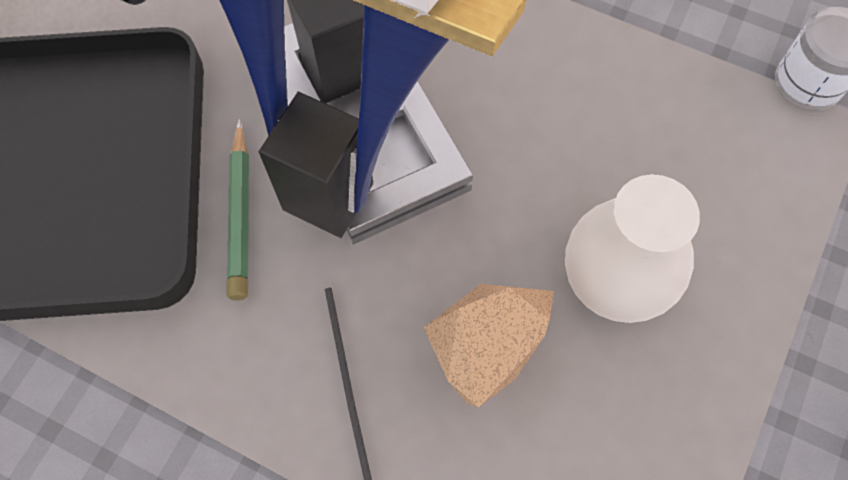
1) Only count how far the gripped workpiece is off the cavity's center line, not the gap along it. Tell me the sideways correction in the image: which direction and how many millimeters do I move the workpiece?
Right, 28.9 mm
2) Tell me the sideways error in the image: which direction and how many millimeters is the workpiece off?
Left, 28.9 mm
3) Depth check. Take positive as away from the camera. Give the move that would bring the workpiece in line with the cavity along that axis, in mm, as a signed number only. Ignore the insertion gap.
+19.9
